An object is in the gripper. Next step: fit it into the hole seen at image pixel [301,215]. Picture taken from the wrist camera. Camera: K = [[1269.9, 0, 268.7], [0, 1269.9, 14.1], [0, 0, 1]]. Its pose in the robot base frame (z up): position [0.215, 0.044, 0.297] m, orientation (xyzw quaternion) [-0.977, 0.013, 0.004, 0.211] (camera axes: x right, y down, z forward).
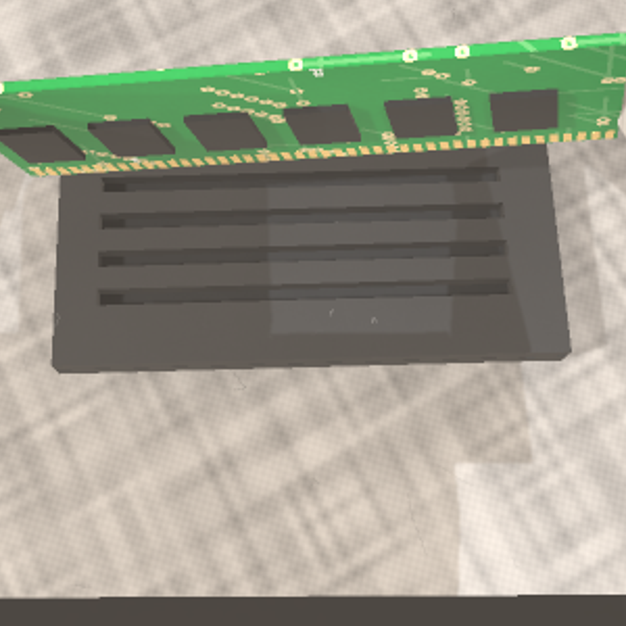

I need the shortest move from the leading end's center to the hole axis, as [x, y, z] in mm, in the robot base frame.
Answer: [-0.2, 17.1, 0.0]
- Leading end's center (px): [312, 153]

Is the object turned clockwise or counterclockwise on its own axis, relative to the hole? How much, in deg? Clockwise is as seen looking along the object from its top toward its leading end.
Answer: Clockwise, 1°

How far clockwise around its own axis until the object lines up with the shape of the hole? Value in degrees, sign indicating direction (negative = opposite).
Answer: -1
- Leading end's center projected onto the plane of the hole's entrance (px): [305, 290]
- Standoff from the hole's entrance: 98.1 mm

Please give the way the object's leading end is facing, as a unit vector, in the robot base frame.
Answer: [0.19, 0.01, -0.98]
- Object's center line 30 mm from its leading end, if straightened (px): [316, 82]

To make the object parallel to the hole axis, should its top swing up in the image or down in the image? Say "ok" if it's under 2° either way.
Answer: ok

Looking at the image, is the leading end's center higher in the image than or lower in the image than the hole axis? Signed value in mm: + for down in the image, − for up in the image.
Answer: +17.1

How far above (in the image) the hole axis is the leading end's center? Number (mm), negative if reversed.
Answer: -17.1
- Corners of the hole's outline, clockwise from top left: [101, 213], [501, 202], [502, 218], [101, 229]

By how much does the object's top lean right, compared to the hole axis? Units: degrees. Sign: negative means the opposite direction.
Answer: -11
